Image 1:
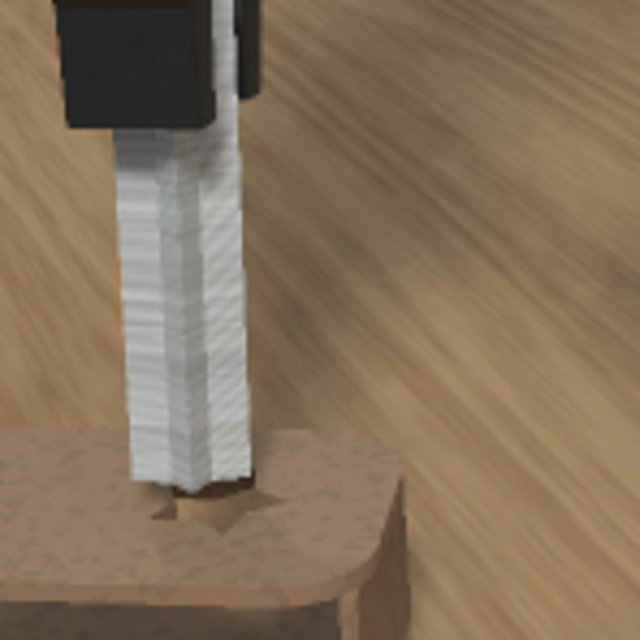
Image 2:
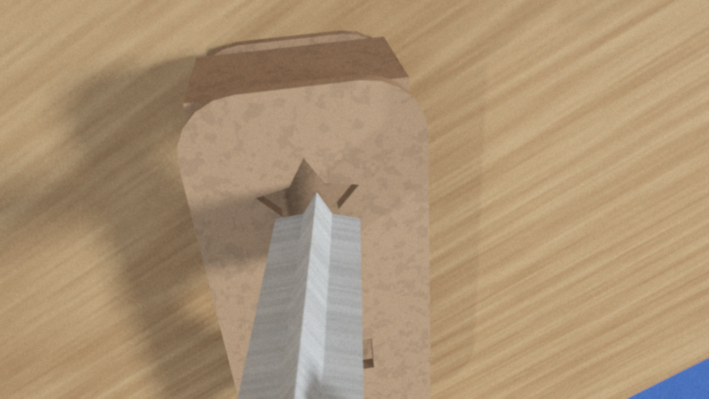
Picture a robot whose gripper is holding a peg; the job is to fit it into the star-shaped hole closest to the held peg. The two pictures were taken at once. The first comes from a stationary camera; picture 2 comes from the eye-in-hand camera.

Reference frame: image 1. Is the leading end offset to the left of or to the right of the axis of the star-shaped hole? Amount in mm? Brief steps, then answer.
Leading end at (191, 472), star-shaped hole at (216, 500)
Gap along the axis ≈ 6.0 mm
Pushed straight in, it lands at (194, 503)
Its miss has a component of 21.8 px left
Scale that way ≈ 5.8 px/mm
Offset = 21.8 / 5.8 = 3.8 mm
Answer: left, 3.8 mm
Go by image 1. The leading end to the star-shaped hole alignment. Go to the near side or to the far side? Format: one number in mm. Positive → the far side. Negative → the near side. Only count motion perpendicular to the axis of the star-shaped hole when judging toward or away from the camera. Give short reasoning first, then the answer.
Image 1: leading end at (191, 472), star-shaped hole at (216, 500)
Image 2: leading end at (318, 230), star-shaped hole at (309, 205)
Let g be the gap along the axis, d the offset away from image 1's camera, and s the offset to the right in image 1
s ≈ -3.8 mm
In image 1 it looks 5.3 mm out along the axis: 0.89 g + 0.45 d = 5.3
In image 2 it looks 1.3 mm across the axis (right is positive): -0.96 d - 0.26 s = 1.3
Solving: g = 6.1 mm, d = -0.3 mm
Answer: 0.3
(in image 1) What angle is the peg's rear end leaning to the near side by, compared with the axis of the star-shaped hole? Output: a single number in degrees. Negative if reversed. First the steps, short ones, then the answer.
If it were straight, the peg would be seen about 64° from end-on
It's seen about 71° from end-on
Its rear end leans 71 - 64 = 7° to the far side, so its leading end points to the near side
Answer: -7
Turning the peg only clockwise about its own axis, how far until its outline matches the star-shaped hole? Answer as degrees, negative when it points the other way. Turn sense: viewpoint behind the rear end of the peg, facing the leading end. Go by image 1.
-4
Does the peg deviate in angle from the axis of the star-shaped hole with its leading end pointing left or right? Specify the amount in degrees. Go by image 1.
left, 3 deg
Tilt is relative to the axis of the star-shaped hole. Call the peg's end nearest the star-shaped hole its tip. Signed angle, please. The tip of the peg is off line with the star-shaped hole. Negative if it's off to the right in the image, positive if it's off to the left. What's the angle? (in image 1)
3°
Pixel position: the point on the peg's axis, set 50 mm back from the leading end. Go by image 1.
(178, 186)
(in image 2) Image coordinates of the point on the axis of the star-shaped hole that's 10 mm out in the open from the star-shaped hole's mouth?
(312, 228)
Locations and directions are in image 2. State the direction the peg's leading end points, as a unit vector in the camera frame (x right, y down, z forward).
[0.00, -0.50, 0.87]
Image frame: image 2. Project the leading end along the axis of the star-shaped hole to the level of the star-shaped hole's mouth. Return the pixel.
(316, 217)
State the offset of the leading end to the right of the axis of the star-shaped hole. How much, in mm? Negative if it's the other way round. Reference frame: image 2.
1.2
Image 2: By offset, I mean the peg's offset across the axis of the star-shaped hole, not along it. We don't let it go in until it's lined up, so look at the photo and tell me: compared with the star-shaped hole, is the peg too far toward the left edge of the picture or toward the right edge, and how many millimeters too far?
Toward the right edge, 1.2 mm
